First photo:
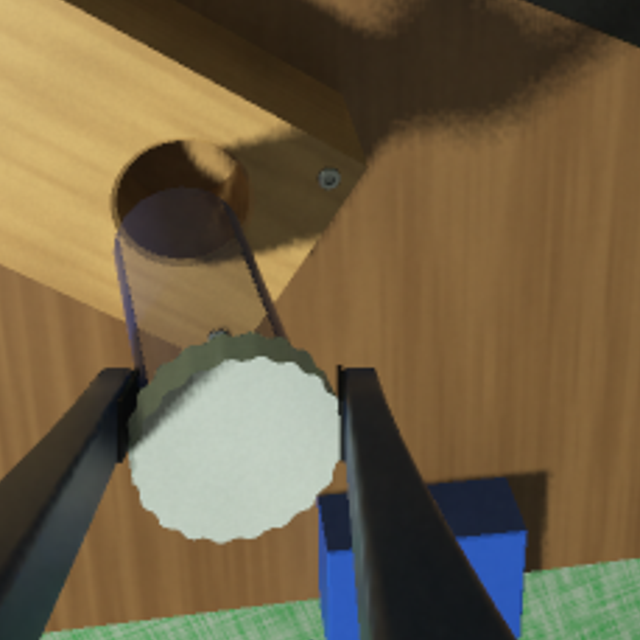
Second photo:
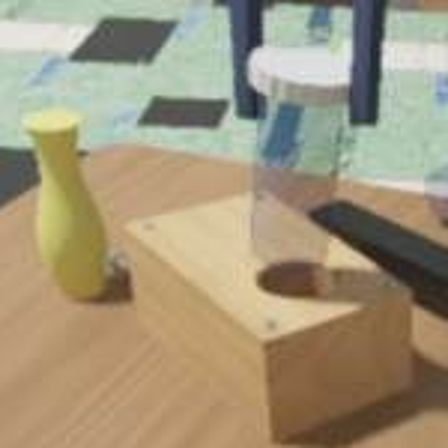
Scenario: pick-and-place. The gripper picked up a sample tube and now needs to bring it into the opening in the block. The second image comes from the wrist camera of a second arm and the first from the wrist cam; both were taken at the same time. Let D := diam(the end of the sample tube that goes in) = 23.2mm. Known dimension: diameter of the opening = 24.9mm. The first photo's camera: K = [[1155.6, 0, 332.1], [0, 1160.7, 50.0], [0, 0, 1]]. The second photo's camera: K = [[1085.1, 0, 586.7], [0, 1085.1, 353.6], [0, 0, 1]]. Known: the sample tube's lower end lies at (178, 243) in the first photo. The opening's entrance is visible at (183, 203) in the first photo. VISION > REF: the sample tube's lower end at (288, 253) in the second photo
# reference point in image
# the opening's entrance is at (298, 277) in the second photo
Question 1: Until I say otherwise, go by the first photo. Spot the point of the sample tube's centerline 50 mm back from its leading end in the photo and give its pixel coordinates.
(228, 409)
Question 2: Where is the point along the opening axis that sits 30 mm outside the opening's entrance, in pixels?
(185, 289)
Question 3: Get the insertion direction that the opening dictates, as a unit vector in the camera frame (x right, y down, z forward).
[-0.13, -0.34, 0.93]
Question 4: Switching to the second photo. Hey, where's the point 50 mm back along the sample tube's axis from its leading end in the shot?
(302, 97)
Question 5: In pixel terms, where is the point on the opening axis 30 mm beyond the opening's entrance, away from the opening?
(293, 187)
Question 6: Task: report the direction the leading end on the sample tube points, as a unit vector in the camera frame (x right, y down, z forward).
[-0.22, 0.82, 0.53]
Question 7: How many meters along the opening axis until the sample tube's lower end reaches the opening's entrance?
0.010 m
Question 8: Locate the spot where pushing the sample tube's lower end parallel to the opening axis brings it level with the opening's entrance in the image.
(290, 280)
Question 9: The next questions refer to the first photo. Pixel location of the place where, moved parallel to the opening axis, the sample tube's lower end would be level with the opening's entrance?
(177, 218)
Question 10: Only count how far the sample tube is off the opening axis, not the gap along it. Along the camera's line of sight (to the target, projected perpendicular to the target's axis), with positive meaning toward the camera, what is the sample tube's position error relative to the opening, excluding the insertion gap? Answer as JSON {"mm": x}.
{"mm": -3}
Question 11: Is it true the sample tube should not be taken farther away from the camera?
Yes
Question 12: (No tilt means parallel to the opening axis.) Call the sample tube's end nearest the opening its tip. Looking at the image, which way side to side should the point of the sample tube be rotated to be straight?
Right
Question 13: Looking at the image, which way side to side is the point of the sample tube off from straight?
Left
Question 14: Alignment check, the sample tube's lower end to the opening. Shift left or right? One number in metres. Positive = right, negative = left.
0.001
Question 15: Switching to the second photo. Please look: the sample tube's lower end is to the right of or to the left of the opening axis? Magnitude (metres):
Left, 0.002 m
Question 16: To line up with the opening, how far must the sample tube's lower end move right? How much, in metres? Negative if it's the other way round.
0.002
